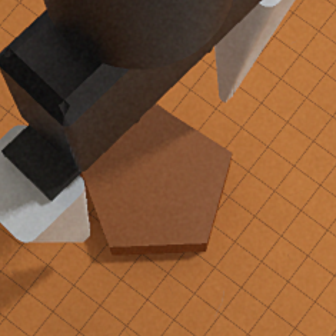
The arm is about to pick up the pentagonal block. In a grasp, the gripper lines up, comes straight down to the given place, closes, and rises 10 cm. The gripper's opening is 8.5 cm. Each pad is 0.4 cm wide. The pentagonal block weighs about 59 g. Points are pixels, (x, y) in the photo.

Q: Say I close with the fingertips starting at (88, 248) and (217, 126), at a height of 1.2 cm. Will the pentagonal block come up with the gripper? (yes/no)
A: yes
